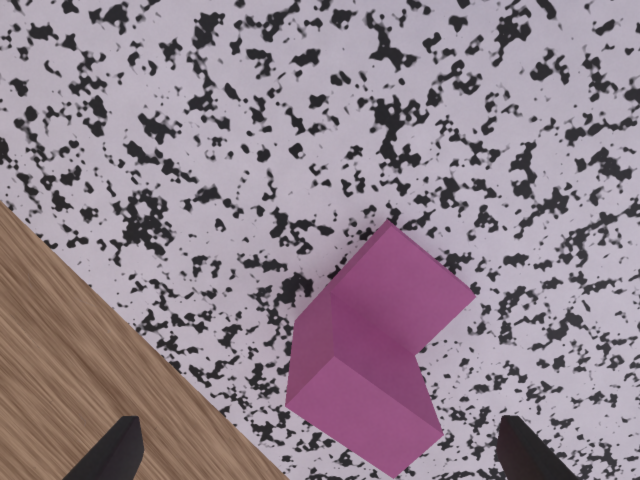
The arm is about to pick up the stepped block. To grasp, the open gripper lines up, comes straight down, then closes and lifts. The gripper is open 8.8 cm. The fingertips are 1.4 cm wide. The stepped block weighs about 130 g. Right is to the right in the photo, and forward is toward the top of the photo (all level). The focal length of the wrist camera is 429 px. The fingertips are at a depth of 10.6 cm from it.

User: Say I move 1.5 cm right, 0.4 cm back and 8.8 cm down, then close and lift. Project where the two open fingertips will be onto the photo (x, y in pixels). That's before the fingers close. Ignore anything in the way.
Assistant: [254, 293] and [452, 293]

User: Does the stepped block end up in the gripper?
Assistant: No
